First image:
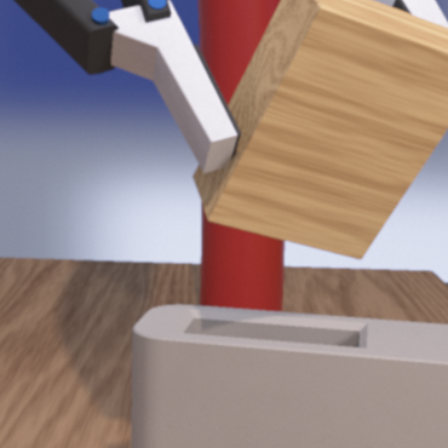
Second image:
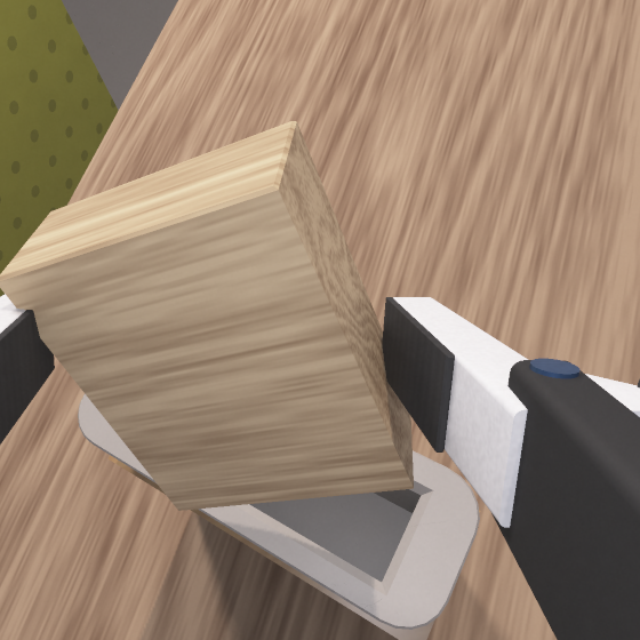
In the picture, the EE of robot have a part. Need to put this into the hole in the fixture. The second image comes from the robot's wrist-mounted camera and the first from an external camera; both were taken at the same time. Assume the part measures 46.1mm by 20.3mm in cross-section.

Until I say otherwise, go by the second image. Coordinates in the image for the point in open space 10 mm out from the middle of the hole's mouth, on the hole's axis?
(303, 477)
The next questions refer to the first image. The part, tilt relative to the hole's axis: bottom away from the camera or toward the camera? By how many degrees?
19.3 degrees away
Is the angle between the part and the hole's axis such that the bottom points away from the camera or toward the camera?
Away
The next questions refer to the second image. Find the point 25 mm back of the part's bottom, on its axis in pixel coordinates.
(240, 368)
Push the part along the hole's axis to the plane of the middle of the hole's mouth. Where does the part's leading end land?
(308, 484)
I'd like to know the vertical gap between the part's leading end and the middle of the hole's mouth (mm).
30.0
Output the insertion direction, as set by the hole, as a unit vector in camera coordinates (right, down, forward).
[0.23, 0.43, 0.87]
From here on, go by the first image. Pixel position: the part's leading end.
(276, 219)
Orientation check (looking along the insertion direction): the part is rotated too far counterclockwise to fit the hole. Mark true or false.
True
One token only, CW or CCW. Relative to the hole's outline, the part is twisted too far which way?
CCW
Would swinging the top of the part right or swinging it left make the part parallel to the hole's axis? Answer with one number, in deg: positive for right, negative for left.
-24.5
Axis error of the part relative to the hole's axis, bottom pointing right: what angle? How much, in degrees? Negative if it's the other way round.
-24.5
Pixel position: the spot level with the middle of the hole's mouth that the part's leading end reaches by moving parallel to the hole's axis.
(271, 327)
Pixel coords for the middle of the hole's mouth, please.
(271, 327)
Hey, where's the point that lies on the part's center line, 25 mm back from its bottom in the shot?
(320, 142)
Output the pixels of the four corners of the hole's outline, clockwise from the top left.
(194, 311), (360, 324), (358, 345), (179, 330)
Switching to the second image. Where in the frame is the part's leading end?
(293, 457)
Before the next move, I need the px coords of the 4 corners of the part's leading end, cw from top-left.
(203, 433), (408, 402), (411, 488), (182, 509)
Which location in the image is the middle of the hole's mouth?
(307, 485)
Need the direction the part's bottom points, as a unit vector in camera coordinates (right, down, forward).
[0.43, 0.75, 0.50]
